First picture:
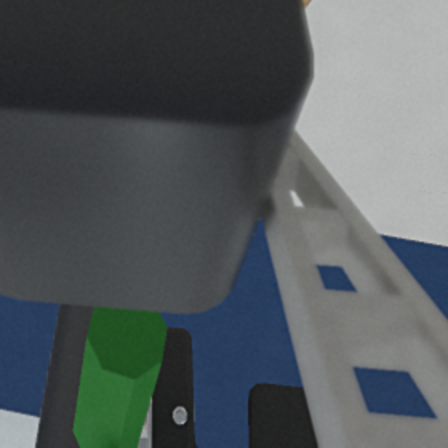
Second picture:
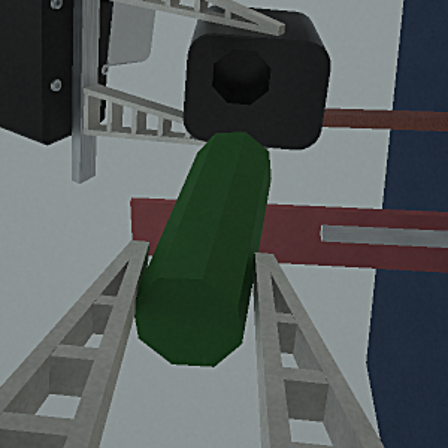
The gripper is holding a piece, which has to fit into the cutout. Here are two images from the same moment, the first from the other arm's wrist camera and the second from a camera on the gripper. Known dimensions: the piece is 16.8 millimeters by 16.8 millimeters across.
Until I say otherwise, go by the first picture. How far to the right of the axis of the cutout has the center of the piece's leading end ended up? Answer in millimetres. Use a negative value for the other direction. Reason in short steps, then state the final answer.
Tip at [127, 331], cutout at [144, 176]
Gap along the axis ≈ 67.0 mm
Pushed straight in, it lands at [145, 187]
Its miss has a component of 1.7 px to the right
Scale that way ≈ 6.4 px/mm
Offset = 1.7 / 6.4 = 0.3 mm
=> 0.3

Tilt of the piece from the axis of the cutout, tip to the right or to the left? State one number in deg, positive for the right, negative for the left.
3

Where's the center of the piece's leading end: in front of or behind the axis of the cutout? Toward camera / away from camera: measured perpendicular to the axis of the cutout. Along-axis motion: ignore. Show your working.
The first picture: tip at [127, 331], cutout at [144, 176]
The second picture: tip at [234, 165], cutout at [241, 77]
Let g be the gap along the axis, d the offset away from the first picture's camera, and s the offset to the right in the first picture
s ≈ 0.3 mm
In the first picture it looks 31.3 mm out along the axis: 0.44 g - 0.9 d = 31.3
In the second picture it looks -1.7 mm across the axis (right is positive): 1.0 d + 0.01 s = -1.7
Solving: g = 67.7 mm, d = -1.7 mm
=> in front

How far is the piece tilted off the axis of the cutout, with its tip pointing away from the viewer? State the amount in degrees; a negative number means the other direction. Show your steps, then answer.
Tip at [127, 331]
50 mm back along its center line: [107, 423]
If it were straight, that would be at [119, 394]
The difference has a component of 31.9 px toward the viewer
At about 4.75 px/mm, that's 31.9 / 4.75 = 6.7 mm
Its rear end leans asin(6.7 / 50) = 8° that way, so its tip points away from the viewer
=> 8
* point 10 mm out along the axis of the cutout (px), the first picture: [141, 205]
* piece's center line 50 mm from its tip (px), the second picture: [188, 317]
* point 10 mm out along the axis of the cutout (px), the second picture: [241, 87]
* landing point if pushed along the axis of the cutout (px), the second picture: [236, 76]

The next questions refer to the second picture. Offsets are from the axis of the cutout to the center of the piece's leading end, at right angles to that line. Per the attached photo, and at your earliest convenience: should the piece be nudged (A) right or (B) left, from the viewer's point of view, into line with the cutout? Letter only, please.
A

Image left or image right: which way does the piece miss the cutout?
Image left
